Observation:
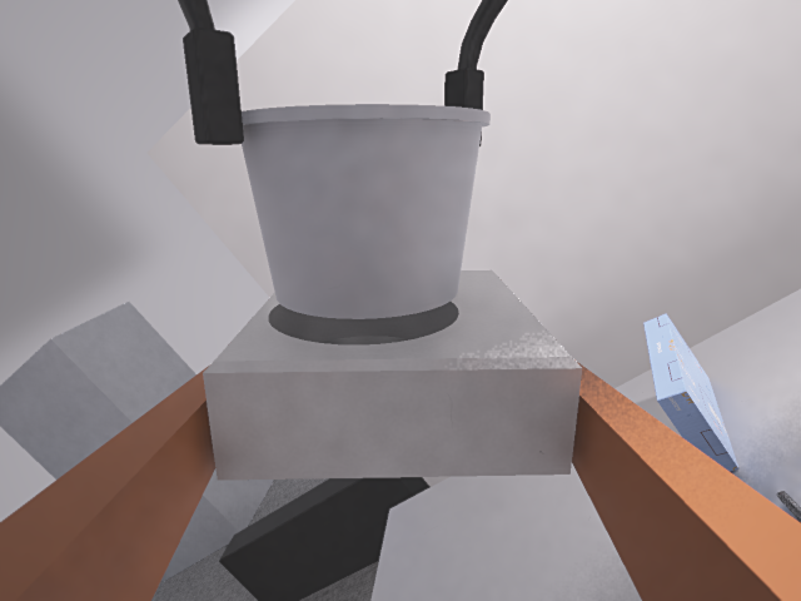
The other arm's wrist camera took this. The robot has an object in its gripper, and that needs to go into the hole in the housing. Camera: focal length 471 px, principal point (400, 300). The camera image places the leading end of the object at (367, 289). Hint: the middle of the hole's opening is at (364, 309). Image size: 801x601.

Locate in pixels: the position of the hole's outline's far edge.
(364, 286)
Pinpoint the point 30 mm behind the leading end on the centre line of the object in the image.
(363, 152)
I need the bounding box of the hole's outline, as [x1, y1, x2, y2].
[268, 286, 458, 344]
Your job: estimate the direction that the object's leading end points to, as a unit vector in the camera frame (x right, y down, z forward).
[0.01, 0.96, 0.29]
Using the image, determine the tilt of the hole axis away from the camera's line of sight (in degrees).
72 degrees
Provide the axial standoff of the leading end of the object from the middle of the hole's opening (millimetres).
5 mm
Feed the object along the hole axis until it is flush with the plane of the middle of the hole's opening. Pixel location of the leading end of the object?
(368, 310)
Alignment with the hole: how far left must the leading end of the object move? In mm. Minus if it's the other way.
1
